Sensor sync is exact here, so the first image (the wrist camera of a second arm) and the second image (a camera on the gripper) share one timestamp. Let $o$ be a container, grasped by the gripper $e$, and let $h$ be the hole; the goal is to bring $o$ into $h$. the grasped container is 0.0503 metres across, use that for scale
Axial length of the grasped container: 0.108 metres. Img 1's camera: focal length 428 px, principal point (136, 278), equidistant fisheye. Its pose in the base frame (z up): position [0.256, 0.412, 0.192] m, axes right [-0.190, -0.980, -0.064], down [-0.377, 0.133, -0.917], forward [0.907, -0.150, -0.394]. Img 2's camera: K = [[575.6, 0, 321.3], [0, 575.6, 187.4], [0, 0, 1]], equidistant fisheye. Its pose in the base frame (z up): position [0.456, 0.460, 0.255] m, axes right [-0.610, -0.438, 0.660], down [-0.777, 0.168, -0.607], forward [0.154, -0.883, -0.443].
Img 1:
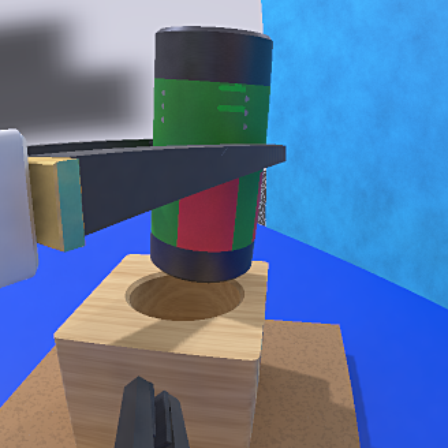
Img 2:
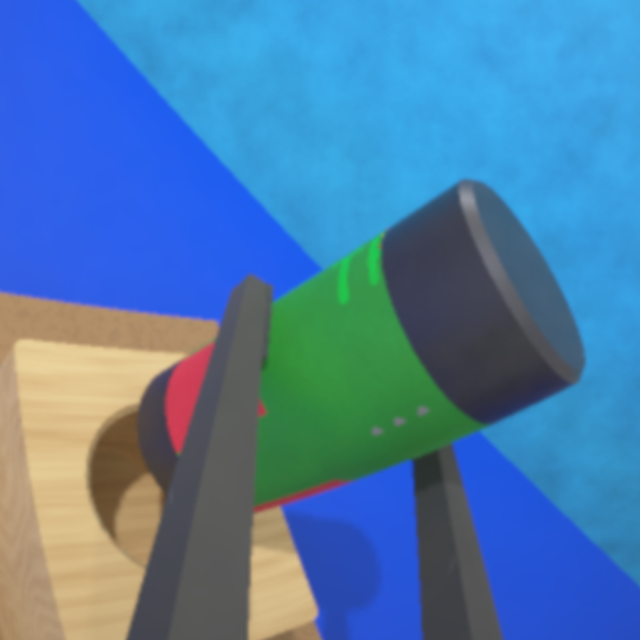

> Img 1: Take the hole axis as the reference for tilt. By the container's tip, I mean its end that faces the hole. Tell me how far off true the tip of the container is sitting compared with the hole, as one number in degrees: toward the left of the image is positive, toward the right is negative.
5°
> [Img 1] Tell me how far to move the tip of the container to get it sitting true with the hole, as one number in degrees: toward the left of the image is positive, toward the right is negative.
-5°
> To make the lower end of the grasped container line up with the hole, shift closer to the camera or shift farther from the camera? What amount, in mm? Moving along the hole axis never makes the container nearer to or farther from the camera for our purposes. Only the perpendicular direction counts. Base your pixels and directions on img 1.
9 mm closer
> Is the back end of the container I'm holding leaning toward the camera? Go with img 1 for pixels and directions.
Yes.
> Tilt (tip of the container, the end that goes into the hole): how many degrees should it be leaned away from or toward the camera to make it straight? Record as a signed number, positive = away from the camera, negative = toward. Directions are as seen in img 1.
-4°
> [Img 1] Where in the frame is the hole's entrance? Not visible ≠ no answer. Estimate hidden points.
(184, 291)
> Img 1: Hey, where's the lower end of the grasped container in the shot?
(200, 260)
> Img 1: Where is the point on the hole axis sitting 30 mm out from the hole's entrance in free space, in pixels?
(183, 232)
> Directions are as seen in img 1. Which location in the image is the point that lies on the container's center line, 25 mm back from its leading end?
(204, 212)
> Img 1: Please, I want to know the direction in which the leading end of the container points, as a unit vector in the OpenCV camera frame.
[-0.01, 0.88, 0.47]
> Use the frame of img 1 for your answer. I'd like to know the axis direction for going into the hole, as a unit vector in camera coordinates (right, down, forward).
[0.06, 0.92, 0.39]
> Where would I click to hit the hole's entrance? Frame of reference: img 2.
(174, 487)
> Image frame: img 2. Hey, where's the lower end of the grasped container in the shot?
(203, 442)
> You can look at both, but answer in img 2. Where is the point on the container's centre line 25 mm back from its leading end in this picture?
(260, 417)
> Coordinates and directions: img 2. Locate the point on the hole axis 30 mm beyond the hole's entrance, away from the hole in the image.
(229, 459)
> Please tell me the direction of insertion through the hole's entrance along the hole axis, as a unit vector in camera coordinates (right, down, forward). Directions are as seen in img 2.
[-0.66, 0.61, 0.44]
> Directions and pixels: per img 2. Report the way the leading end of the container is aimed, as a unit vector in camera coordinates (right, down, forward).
[-0.74, 0.54, 0.40]
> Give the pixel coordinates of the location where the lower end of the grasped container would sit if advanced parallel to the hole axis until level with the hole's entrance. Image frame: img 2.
(182, 455)
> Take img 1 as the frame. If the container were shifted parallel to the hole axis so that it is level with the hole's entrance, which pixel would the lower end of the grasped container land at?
(200, 284)
